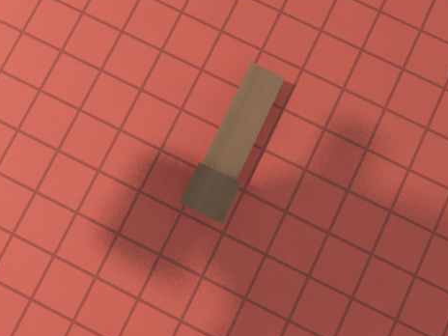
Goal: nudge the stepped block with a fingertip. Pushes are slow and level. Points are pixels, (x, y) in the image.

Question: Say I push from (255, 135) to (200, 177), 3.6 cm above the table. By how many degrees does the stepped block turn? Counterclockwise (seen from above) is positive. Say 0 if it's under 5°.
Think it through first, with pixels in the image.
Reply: In the image, it goes mostly left.
The center of mass is at (224, 160).
The push's line passes through the center of mass.
Pushing left, through the center of mass, slides it with almost no turn.
Answer: 0
